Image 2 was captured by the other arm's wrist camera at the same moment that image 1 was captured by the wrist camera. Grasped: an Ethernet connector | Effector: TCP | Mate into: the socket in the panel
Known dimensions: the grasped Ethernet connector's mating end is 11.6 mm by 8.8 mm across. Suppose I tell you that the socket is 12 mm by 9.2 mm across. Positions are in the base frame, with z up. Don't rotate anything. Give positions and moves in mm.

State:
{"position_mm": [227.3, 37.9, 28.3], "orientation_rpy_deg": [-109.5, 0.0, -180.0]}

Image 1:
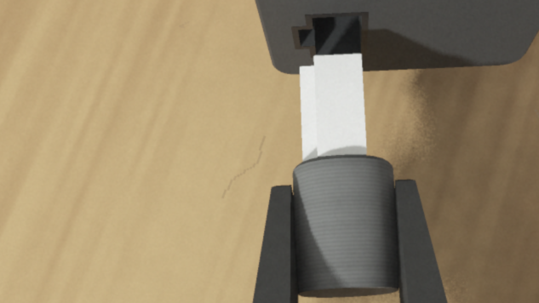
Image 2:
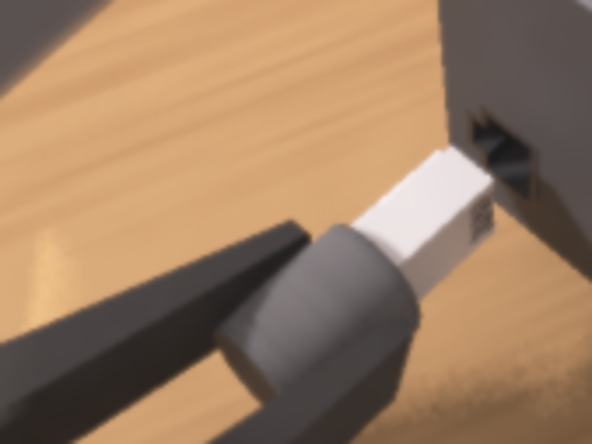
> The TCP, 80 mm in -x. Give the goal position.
[147.3, 37.9, 28.3]
